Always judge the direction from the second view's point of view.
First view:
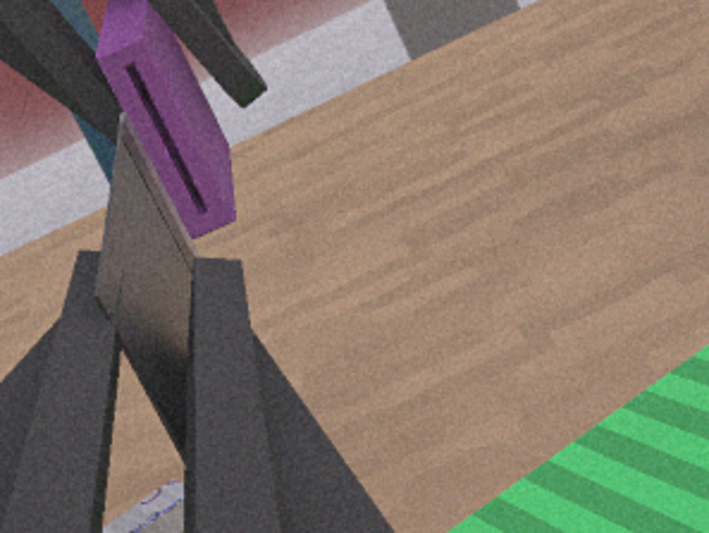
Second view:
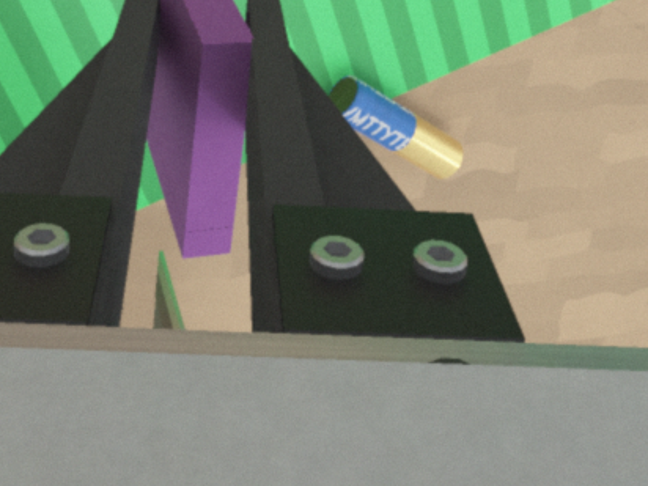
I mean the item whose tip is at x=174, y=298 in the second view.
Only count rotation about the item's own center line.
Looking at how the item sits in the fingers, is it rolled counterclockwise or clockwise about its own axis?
clockwise
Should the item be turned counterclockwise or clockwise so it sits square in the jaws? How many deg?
counterclockwise, 29 deg
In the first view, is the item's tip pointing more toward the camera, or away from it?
away
